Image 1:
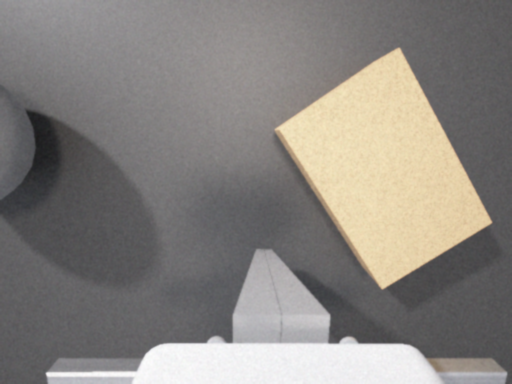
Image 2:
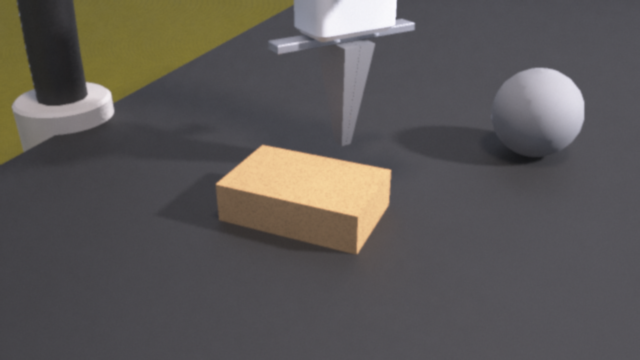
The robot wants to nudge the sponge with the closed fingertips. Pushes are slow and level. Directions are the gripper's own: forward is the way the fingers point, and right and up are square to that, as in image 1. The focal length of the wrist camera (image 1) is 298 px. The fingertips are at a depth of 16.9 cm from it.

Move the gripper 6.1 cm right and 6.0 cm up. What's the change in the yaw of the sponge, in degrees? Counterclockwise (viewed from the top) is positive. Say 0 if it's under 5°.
-28
